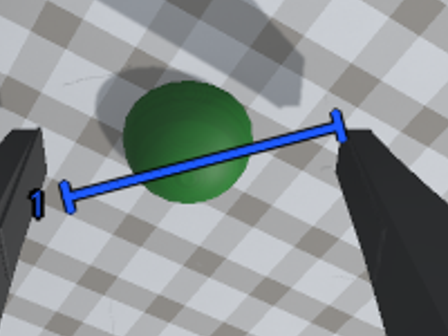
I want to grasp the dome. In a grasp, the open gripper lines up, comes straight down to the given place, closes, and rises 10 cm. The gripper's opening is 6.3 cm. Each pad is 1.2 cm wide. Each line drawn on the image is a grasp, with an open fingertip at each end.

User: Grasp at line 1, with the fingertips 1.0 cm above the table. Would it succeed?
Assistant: No
